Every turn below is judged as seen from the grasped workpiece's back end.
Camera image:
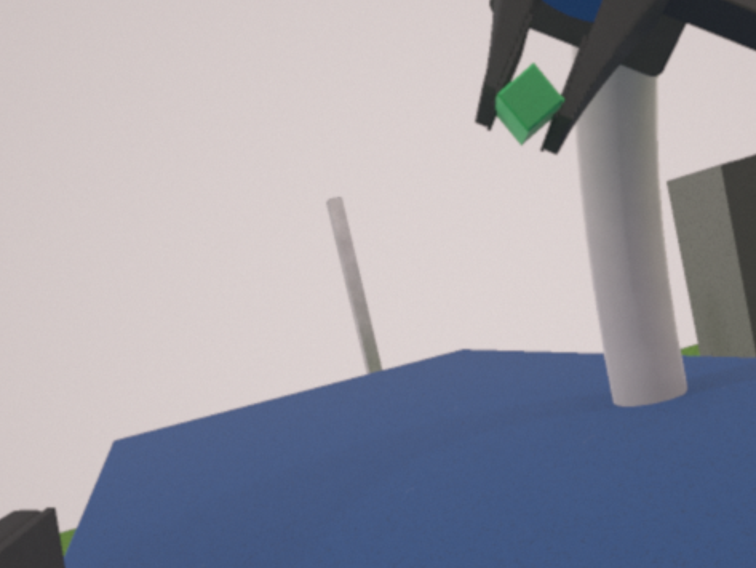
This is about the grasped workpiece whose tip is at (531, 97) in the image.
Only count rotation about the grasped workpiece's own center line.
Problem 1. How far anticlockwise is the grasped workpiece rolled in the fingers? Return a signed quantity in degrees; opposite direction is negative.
28.2
